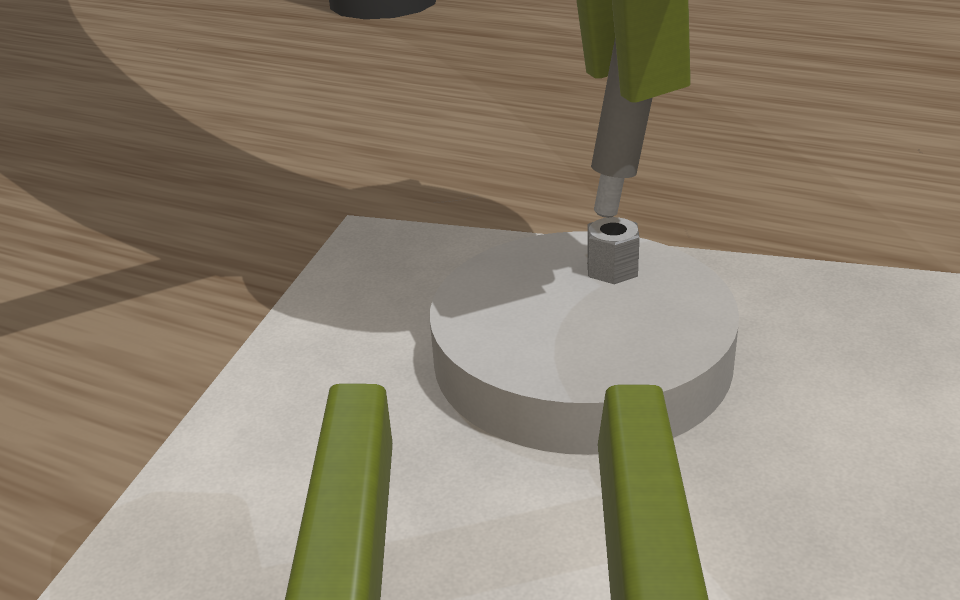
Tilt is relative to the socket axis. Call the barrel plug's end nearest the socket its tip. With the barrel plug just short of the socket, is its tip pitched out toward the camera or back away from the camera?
Out toward the camera
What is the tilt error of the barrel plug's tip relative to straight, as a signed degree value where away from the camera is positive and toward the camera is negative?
-7.1°
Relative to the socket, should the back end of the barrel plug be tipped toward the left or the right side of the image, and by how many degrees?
Toward the left side, 9.3 degrees
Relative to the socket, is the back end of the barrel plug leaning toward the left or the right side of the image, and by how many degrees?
Toward the right side, 9.3 degrees
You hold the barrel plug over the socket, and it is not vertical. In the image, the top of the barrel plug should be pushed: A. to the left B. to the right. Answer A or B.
A
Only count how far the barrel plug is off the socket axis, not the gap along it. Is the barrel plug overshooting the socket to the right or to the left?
left
